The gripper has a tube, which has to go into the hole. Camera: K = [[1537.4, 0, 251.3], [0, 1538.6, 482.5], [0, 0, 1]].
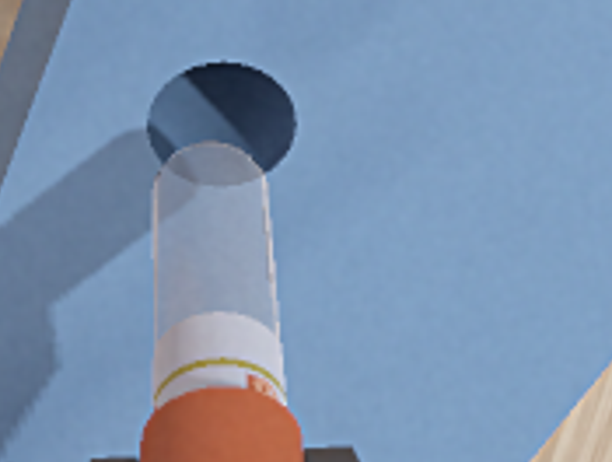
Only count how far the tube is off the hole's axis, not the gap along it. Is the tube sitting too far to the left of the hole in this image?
Yes
